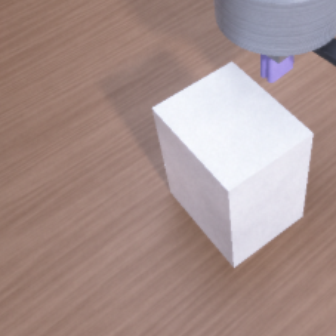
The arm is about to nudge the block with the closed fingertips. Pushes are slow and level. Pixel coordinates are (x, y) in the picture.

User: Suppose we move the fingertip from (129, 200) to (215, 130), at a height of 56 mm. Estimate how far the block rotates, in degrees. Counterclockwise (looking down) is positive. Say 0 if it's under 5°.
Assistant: -25
